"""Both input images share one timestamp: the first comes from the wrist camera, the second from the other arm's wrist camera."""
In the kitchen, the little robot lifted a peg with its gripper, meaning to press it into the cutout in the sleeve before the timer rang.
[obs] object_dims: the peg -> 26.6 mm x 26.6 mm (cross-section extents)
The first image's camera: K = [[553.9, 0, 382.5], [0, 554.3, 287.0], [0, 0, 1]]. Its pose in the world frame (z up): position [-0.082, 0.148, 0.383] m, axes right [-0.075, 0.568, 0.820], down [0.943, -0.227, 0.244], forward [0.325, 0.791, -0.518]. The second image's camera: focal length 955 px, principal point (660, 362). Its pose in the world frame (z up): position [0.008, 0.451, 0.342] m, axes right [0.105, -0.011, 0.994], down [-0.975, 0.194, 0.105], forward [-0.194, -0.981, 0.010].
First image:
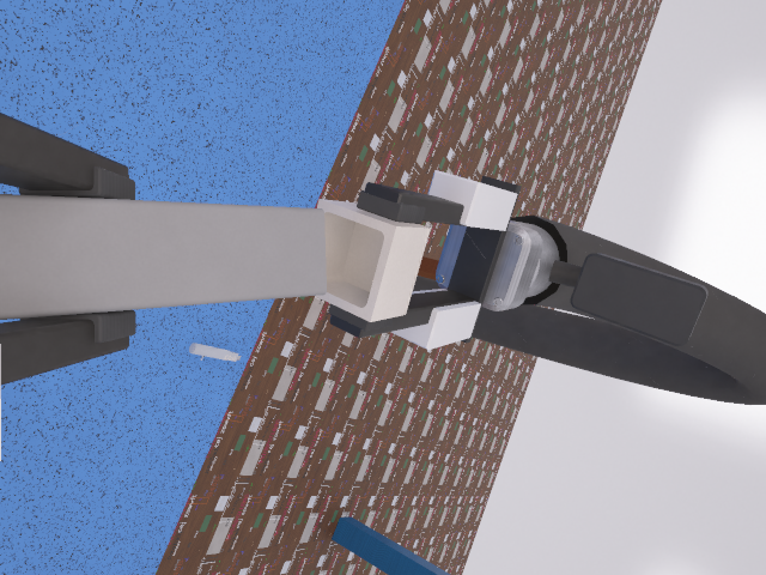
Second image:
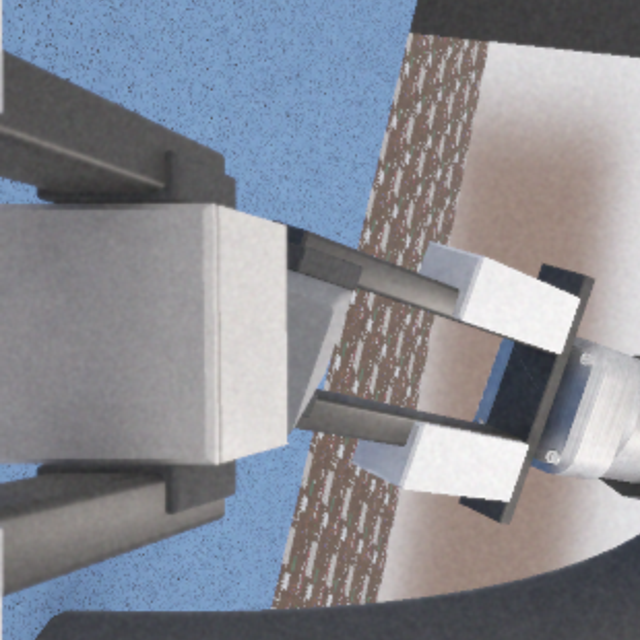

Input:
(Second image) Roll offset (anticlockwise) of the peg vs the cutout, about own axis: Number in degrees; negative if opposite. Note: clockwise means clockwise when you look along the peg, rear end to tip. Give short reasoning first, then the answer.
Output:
Across its tip, its midline runs from (164, 326) to (312, 372)
Matched to the cutout, that would run from (160, 351) to (316, 349)
So it's rolled about 20° anticlockwise
=> 20
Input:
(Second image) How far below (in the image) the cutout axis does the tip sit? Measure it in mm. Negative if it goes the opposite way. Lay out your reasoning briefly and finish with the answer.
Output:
Tip at (240, 350), cutout at (176, 335)
Gap along the axis ≈ 23.5 mm
Pushed straight in, it lands at (175, 351)
Its miss has a component of 16.6 px toward the bottom of the picture
Scale that way ≈ 6.22 px/mm
Offset = 16.6 / 6.22 = 2.7 mm
=> 2.7
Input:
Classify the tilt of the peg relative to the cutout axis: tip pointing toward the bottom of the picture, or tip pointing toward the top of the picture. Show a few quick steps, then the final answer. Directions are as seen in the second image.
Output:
Tip at (240, 350)
50 mm back along its center line: (273, 328)
If it were straight, that would be at (332, 347)
The difference has a component of 19.5 px toward the top of the picture
At about 4.22 px/mm, that's 19.5 / 4.22 = 4.6 mm
Its rear end leans asin(4.6 / 50) = 5° that way, so its tip points toward the bottom of the picture
=> Down
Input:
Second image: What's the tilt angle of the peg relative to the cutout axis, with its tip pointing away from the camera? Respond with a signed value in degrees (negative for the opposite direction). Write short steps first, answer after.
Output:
Tip at (240, 350)
50 mm back along its center line: (273, 328)
If it were straight, that would be at (332, 347)
The difference has a component of 56.1 px further from the camera
At about 4.24 px/mm, that's 56.1 / 4.24 = 13.2 mm
Its rear end leans asin(13.2 / 50) = 15° that way, so its tip points nearer to the camera
=> -15
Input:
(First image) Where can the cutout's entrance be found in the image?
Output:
(344, 259)
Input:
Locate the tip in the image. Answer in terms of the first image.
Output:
(302, 252)
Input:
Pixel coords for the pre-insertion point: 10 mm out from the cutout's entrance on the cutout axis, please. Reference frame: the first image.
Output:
(326, 259)
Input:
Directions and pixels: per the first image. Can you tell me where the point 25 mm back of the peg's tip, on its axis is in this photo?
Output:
(229, 253)
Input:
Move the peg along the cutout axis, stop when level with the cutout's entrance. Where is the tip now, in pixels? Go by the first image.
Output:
(345, 251)
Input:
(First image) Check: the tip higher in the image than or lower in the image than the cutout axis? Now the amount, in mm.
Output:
Higher, 2.6 mm
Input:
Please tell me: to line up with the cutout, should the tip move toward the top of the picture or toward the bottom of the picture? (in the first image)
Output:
Down
